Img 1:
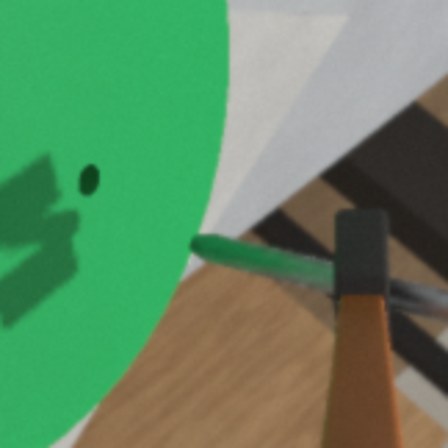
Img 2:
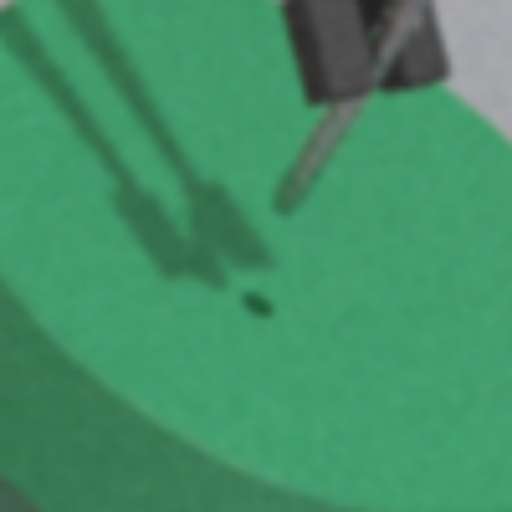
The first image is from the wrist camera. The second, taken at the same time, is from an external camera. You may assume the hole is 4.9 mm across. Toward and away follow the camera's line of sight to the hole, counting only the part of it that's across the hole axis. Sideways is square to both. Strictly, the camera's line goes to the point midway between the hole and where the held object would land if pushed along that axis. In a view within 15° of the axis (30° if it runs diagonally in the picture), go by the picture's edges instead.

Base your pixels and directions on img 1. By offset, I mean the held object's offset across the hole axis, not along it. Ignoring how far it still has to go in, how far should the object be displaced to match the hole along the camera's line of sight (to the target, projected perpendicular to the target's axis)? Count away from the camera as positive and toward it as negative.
-4 mm
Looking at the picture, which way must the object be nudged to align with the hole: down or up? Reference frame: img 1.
Up
